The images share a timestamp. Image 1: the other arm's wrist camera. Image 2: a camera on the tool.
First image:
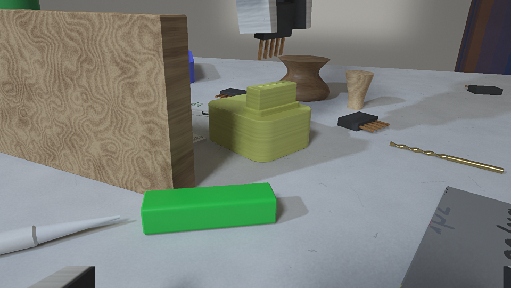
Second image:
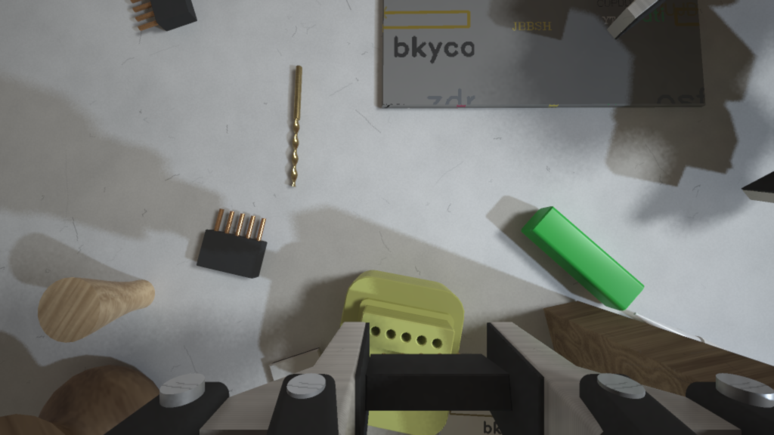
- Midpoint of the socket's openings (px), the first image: [272, 84]
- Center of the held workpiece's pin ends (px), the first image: [270, 57]
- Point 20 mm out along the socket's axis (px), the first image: [274, 47]
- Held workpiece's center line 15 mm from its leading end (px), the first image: [274, 28]
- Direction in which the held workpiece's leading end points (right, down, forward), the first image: [-0.13, 0.87, 0.48]
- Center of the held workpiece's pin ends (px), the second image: [421, 356]
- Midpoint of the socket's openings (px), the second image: [405, 337]
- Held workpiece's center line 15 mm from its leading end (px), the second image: [428, 373]
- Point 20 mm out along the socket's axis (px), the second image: [408, 363]
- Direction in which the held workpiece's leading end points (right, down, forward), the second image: [0.00, 0.23, 0.97]
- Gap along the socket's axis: 1.55 cm
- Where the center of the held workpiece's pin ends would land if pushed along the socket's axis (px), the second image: [416, 337]
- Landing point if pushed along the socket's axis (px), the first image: [268, 85]

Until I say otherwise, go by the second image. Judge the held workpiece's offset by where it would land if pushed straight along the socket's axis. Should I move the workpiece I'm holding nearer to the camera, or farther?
I should move it nearer.

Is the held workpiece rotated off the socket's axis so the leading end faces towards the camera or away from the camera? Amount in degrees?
9 degrees away

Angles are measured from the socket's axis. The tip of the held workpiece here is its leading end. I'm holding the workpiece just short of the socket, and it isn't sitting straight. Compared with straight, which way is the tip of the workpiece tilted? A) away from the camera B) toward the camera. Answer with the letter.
A

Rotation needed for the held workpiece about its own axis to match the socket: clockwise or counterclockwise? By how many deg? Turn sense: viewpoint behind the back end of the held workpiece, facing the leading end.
11 degrees clockwise

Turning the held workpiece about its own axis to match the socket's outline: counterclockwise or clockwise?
Clockwise
